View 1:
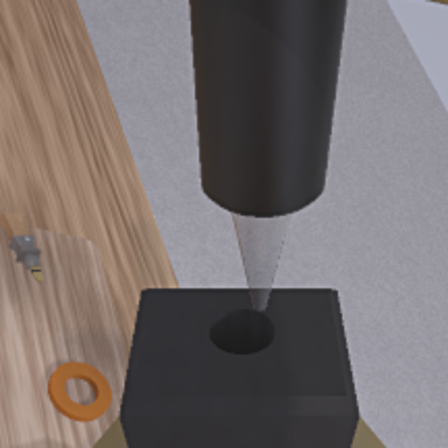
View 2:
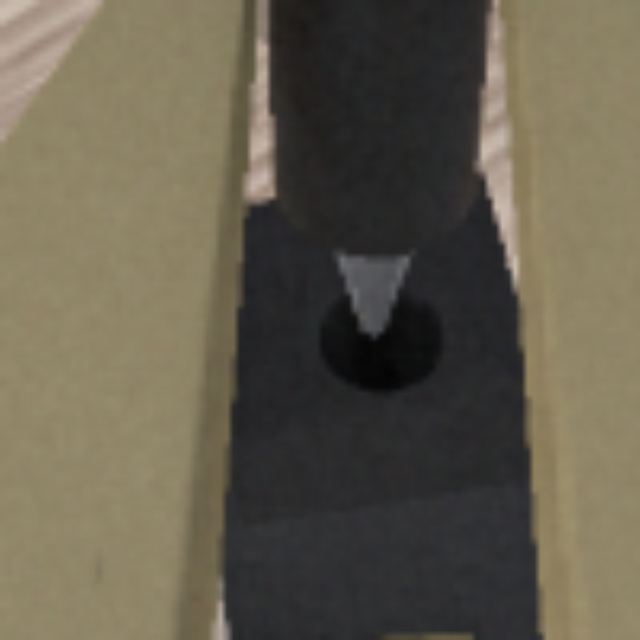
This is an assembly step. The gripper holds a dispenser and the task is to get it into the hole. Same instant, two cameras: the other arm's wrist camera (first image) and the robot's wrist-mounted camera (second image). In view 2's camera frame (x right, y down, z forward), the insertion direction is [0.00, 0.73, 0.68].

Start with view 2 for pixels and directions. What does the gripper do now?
Shift the dispenser 0.9 mm right and 3.1 mm to the far side. Then push it straight in.
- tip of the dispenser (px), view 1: (259, 306)
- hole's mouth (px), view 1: (242, 331)
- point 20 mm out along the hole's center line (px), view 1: (242, 229)
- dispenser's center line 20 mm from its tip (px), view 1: (262, 190)
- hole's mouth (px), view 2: (381, 337)
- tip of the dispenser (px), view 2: (372, 325)
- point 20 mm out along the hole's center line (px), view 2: (382, 207)
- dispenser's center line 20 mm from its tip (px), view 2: (375, 185)
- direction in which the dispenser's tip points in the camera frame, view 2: [-0.02, 0.74, 0.67]
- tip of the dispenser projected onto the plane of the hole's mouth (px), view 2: (372, 365)
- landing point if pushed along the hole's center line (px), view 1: (258, 336)

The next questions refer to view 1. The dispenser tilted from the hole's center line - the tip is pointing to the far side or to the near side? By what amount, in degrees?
0.7° to the near side
